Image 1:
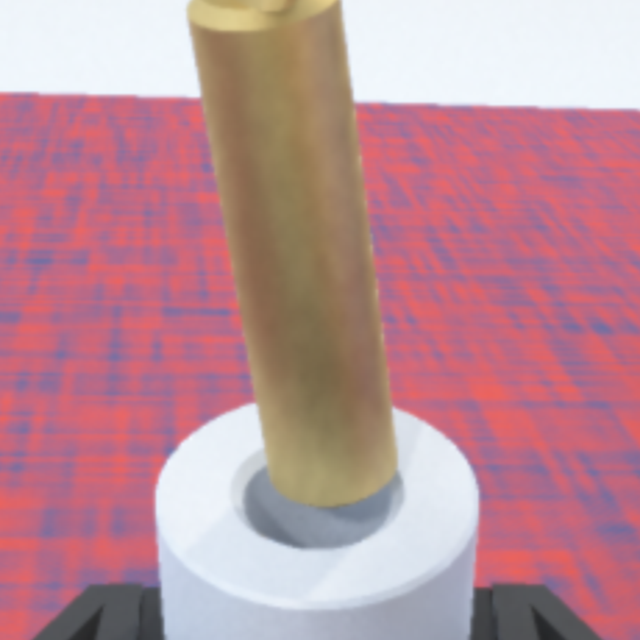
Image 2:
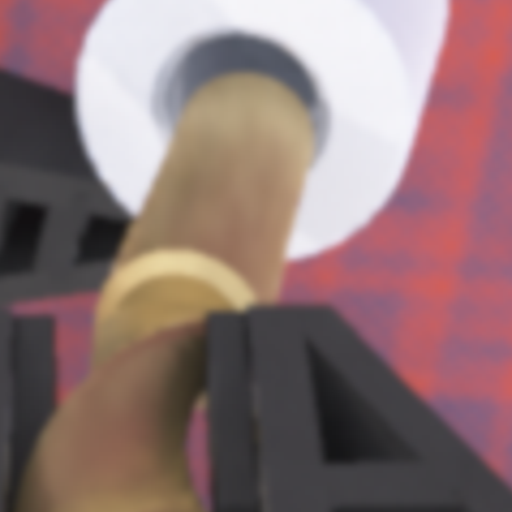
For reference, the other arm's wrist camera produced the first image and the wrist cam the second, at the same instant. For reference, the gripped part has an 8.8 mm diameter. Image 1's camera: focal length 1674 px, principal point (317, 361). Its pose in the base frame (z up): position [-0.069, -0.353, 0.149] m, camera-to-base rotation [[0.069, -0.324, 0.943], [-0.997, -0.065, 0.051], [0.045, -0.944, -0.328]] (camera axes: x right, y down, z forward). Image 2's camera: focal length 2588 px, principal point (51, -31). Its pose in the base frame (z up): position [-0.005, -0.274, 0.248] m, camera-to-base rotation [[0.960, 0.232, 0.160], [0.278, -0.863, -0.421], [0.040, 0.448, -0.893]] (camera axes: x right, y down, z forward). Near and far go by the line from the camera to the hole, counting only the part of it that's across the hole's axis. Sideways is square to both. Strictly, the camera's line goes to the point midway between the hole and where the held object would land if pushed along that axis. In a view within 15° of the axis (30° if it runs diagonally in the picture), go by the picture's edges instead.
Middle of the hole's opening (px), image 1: (317, 489)
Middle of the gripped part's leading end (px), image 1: (335, 474)
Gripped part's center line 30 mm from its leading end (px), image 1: (272, 65)
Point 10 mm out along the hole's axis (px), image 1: (317, 371)
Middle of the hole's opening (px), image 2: (240, 111)
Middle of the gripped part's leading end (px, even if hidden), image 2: (246, 135)
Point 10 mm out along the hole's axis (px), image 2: (211, 175)
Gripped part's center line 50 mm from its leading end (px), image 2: (134, 460)
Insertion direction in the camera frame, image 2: [0.24, -0.34, 0.91]
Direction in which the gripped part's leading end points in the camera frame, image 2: [0.17, -0.24, 0.96]
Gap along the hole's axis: 0.6 mm
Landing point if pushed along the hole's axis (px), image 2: (248, 131)
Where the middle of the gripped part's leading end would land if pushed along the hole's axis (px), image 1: (335, 481)
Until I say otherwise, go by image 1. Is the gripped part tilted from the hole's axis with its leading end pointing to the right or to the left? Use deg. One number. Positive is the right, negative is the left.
+7
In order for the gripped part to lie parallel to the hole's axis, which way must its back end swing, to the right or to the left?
Right
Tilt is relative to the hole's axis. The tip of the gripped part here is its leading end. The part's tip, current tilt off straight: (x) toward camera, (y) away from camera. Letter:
x
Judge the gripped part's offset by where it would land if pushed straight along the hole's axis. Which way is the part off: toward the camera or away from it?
Away from the camera, 0.8 mm.
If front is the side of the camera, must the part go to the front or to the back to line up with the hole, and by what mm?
To the front, 0.8 mm.
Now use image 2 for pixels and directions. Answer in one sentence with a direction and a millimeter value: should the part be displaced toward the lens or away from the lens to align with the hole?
It should be displaced 1.1 mm toward the lens.
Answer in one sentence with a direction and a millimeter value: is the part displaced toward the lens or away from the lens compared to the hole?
It is displaced 1.1 mm away from the lens.
